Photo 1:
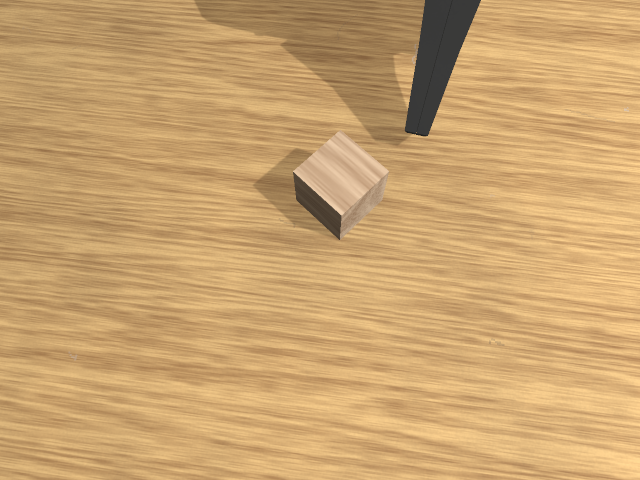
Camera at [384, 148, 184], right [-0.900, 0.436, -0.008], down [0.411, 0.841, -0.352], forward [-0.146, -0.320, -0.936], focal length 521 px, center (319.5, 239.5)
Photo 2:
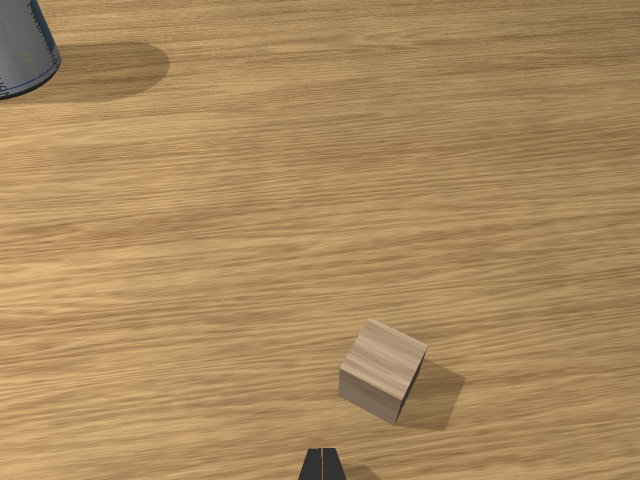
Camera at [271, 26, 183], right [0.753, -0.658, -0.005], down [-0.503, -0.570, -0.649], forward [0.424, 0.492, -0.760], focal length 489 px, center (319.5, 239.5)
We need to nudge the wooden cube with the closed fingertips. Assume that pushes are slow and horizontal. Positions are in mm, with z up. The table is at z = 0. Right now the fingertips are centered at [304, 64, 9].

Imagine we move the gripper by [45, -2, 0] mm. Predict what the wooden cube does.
It slides, and turns counterclockwise by about 55° (seen from above).

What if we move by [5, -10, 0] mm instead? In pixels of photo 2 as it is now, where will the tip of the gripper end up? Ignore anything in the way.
[353, 478]

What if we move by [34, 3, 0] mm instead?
[386, 394]

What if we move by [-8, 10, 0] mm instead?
[284, 458]
